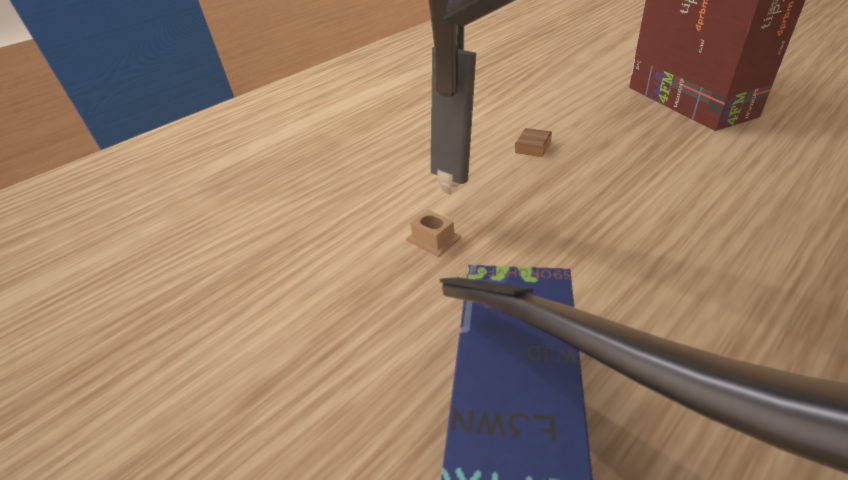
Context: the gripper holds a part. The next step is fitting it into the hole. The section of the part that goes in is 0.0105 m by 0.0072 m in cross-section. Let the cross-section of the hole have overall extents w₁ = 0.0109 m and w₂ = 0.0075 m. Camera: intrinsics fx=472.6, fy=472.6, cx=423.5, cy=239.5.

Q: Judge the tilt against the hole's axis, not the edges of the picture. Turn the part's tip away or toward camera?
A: away

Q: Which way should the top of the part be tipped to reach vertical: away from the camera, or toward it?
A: toward

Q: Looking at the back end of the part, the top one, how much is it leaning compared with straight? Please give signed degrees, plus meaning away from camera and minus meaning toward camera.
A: +7°

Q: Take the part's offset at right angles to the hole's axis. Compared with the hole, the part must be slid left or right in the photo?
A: Left

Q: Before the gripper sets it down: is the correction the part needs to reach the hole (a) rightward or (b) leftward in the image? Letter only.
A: b

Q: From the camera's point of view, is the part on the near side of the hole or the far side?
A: The far side.

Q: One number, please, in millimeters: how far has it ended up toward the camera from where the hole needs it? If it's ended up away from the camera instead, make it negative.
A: -9.0 mm

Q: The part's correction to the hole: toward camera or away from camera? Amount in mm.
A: Toward camera, 9.0 mm.

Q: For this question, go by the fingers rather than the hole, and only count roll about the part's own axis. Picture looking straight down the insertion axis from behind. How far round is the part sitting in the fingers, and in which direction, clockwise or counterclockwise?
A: 28° clockwise

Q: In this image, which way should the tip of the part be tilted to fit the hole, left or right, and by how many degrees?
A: Right, 6 degrees

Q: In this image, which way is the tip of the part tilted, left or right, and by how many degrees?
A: Left, 6 degrees
